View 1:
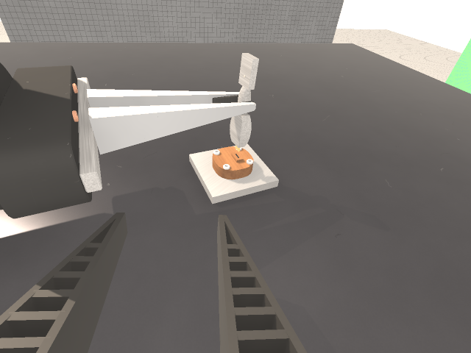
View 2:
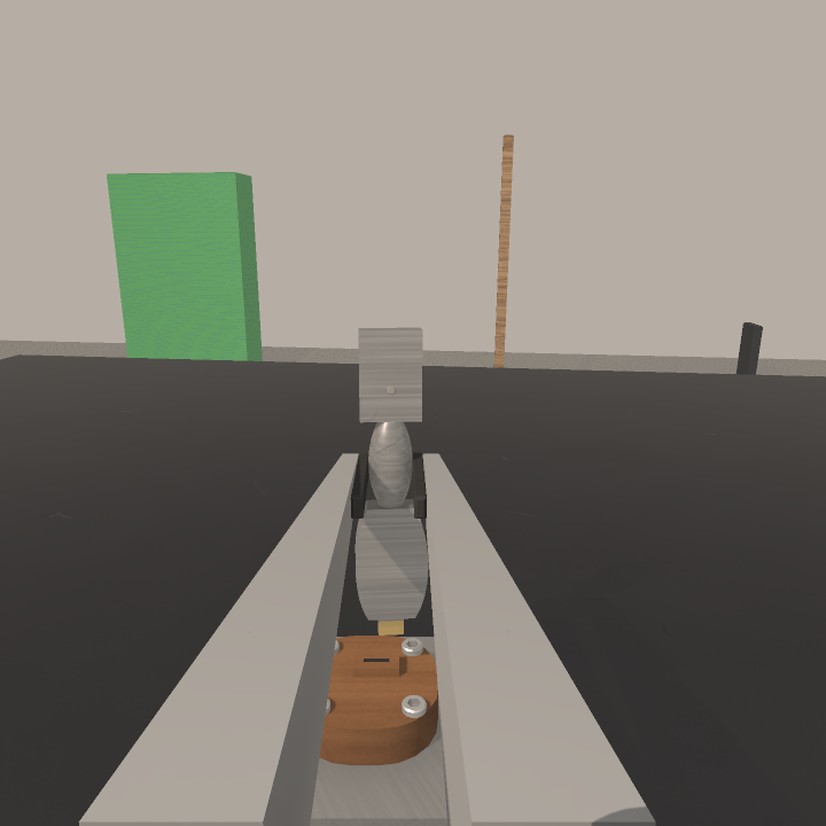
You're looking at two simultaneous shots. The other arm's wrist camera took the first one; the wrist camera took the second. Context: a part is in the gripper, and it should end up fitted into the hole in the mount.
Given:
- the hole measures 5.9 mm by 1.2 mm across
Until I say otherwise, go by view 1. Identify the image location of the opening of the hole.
[237, 155]
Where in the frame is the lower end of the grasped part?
[237, 149]
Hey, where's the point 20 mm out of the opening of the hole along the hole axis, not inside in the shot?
[239, 133]
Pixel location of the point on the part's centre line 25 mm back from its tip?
[241, 119]
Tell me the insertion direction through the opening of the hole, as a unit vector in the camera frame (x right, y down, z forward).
[-0.07, 0.77, 0.63]
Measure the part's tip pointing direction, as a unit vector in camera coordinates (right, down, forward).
[-0.11, 0.78, 0.62]
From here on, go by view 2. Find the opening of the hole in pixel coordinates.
[376, 660]
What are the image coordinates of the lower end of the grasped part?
[391, 633]
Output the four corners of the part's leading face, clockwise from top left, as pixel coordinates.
[378, 633], [403, 632], [403, 634], [378, 635]
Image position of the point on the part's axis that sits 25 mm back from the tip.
[390, 526]
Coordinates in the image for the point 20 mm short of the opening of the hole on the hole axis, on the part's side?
[375, 580]
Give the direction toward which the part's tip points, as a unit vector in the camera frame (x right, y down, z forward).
[0.00, 0.98, 0.22]
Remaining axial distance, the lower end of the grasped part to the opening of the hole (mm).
8.3 mm
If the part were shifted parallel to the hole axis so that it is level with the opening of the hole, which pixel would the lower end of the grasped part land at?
[391, 666]
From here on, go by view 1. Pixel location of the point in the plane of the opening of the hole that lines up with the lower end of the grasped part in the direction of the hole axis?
[236, 158]
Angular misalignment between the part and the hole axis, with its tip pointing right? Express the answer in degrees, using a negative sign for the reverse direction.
-2
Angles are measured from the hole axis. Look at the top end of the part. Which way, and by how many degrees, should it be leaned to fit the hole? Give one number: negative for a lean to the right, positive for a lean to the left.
+2°
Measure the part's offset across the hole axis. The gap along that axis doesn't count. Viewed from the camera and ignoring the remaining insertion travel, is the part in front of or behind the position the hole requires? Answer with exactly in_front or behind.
in_front
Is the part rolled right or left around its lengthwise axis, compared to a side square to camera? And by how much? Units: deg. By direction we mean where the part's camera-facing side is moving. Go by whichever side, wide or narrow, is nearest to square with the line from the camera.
Hard to tell from this view: probably between 0° and 57° right. A closer look or another angle would help.
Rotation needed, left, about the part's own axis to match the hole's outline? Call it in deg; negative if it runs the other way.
+5
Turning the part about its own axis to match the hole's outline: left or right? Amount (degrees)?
5° left
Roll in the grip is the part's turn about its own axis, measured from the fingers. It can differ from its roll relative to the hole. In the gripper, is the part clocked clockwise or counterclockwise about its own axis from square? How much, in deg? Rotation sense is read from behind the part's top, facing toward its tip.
5° counterclockwise
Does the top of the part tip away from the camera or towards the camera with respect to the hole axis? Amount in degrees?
1° away
